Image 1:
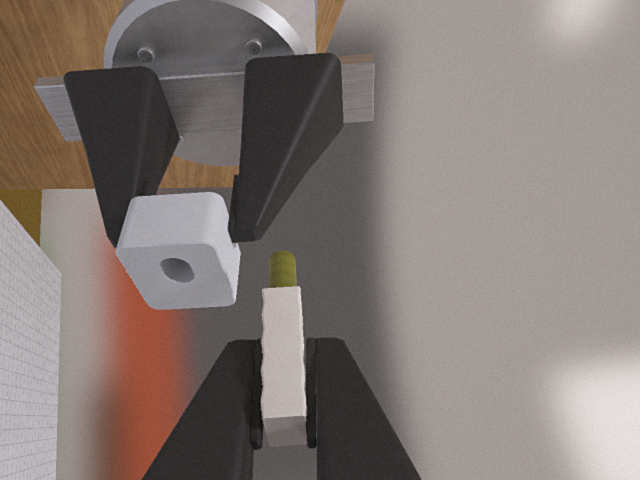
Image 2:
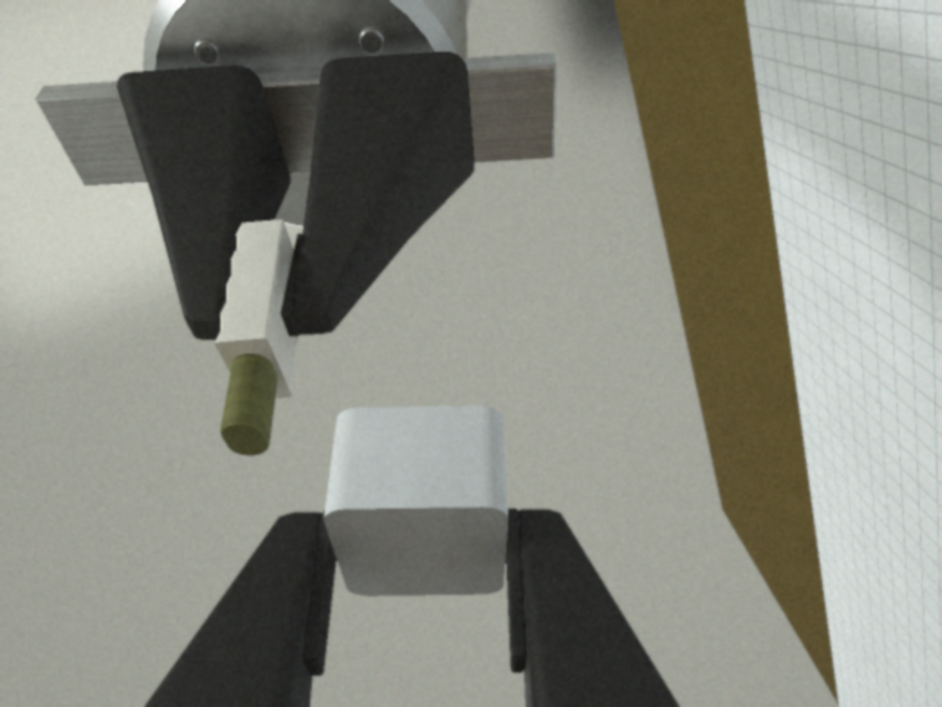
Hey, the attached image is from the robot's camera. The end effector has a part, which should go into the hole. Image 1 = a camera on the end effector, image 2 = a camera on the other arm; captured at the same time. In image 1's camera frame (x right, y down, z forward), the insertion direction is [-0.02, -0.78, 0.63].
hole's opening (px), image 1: (177, 270)
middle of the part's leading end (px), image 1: (282, 262)
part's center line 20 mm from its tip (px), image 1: (284, 335)
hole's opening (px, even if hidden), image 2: (419, 445)
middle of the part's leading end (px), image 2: (244, 440)
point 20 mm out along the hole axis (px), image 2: (423, 345)
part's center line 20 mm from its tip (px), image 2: (260, 337)
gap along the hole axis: 0 mm
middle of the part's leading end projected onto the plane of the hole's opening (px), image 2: (244, 442)
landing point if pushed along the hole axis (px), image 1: (282, 261)

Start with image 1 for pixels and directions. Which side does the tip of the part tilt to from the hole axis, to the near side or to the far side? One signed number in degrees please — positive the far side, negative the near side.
+2

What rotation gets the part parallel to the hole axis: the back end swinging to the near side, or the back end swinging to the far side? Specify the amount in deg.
2 deg to the far side

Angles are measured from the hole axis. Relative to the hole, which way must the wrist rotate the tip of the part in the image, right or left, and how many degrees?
Right, 2 degrees

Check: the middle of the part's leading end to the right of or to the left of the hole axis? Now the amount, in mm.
25 mm right

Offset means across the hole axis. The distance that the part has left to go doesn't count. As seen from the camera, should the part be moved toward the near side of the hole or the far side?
far

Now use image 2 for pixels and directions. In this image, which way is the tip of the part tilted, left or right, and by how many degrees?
Right, 3 degrees

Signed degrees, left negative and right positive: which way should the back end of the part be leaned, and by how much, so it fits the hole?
+3°

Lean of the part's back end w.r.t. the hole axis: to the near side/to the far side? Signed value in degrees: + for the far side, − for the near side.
-1

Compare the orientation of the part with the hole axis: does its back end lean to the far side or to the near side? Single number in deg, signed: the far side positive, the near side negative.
-1
